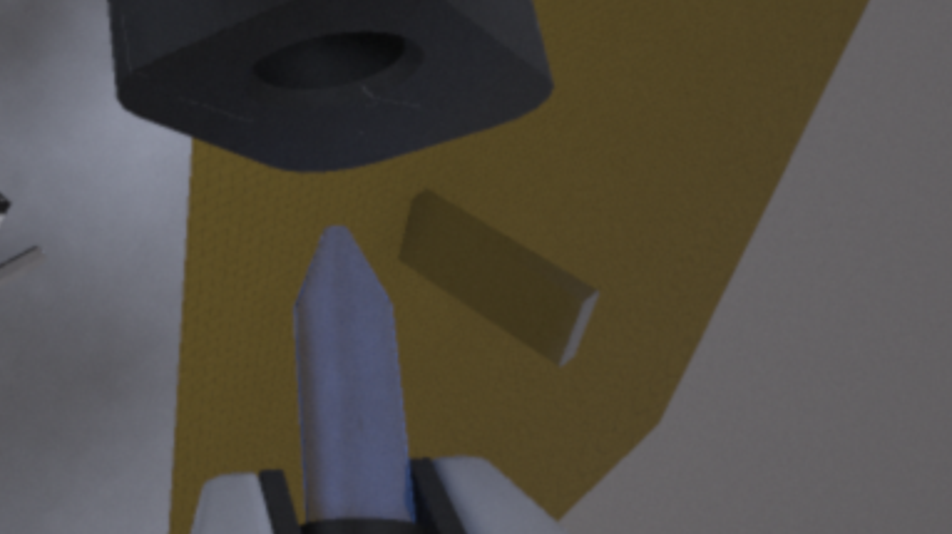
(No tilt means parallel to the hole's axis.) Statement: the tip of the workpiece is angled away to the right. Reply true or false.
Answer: true
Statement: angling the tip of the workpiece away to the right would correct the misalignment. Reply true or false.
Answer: false
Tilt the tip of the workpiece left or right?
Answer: Left
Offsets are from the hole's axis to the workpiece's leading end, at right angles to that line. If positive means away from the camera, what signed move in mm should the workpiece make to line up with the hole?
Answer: -37 mm
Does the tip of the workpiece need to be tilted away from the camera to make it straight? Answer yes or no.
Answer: no
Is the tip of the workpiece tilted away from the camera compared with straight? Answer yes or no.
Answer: yes
